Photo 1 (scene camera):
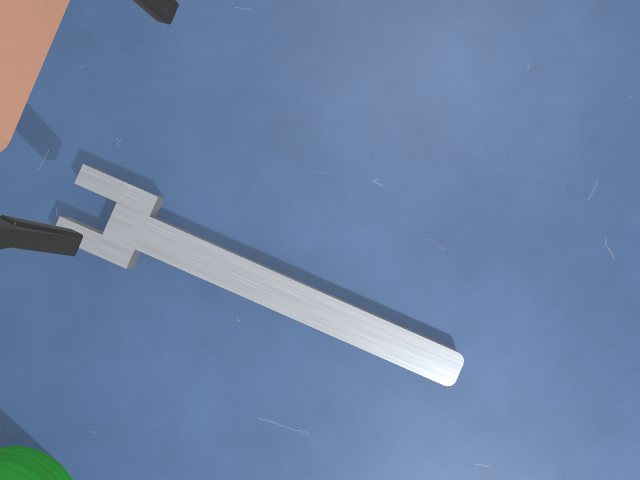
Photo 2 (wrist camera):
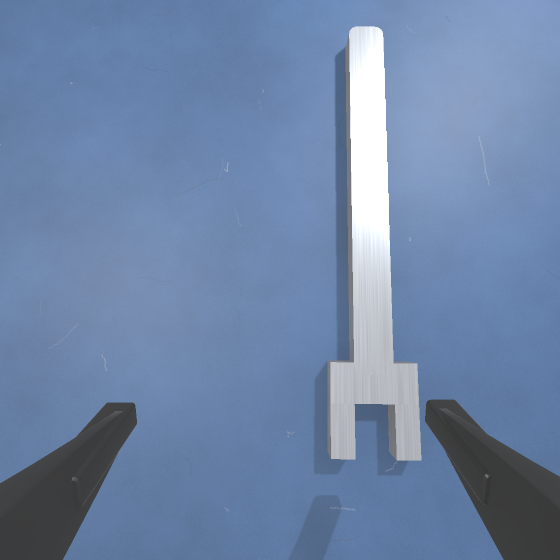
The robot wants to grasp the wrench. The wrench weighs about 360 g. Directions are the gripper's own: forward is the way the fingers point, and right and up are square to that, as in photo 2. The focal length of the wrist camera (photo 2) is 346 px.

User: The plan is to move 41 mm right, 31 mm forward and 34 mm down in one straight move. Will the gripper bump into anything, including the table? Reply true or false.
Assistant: false

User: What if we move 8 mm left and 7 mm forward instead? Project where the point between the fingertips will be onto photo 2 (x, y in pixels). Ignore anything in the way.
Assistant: (257, 401)

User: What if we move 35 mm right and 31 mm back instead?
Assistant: (428, 484)

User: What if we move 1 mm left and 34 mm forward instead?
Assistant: (278, 366)

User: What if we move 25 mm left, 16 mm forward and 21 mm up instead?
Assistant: (212, 335)
